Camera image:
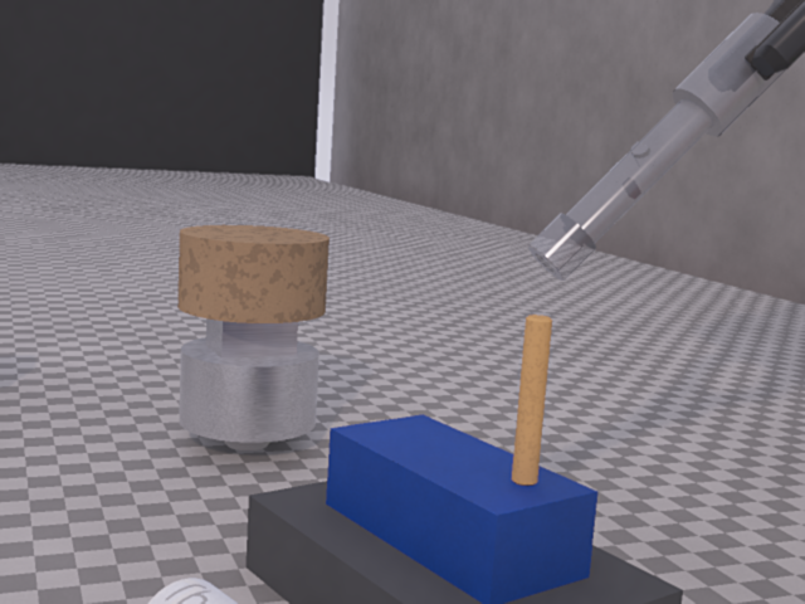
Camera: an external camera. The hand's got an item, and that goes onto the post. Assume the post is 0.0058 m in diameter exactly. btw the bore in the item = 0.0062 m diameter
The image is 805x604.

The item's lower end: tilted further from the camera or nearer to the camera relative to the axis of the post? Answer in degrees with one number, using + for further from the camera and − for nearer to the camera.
-19.9
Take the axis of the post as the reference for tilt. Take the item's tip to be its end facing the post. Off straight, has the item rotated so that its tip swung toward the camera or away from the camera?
Toward the camera
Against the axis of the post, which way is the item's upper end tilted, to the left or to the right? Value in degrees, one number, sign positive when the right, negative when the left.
39.2
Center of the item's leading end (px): (545, 263)
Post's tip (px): (539, 316)
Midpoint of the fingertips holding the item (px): (739, 75)
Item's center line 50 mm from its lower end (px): (707, 102)
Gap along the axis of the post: 11.5 mm
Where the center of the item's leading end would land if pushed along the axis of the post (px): (540, 315)
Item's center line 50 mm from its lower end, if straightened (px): (567, 24)
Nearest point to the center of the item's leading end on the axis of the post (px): (544, 264)
